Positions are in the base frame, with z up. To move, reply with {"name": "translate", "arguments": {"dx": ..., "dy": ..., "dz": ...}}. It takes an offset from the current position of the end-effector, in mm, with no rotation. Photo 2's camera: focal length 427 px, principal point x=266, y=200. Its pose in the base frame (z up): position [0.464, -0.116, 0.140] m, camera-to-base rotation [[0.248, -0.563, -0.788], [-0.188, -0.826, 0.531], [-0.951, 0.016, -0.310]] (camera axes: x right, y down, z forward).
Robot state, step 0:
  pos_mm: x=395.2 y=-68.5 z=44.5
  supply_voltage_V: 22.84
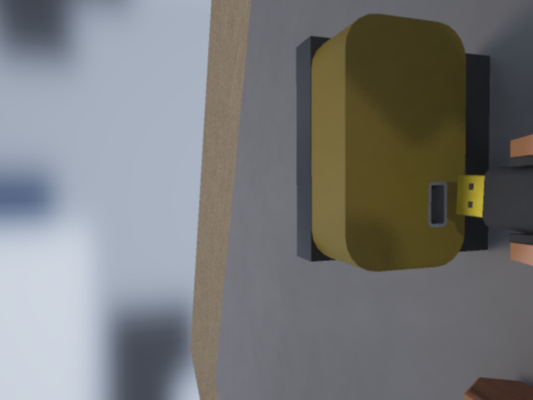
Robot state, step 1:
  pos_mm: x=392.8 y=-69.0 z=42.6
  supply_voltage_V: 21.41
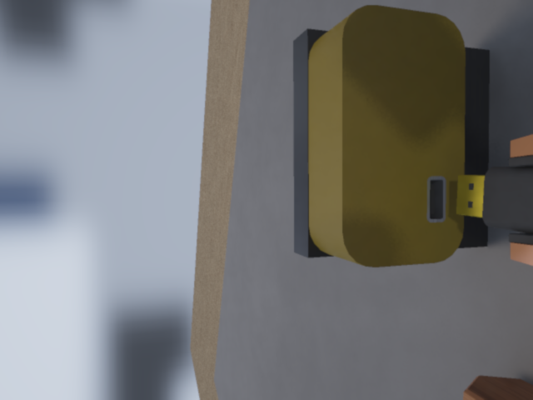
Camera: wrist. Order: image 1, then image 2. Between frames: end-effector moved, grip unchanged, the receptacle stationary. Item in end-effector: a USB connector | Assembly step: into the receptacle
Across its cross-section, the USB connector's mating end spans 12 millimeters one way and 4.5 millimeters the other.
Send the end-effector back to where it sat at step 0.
{"name": "translate", "arguments": {"dx": 2.4, "dy": 0.5, "dz": 1.9}}
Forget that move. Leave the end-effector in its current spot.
{"name": "translate", "arguments": {"dx": 0.0, "dy": 0.0, "dz": 0.0}}
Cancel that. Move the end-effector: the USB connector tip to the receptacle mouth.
{"name": "translate", "arguments": {"dx": -6.9, "dy": 3.0, "dz": 3.5}}
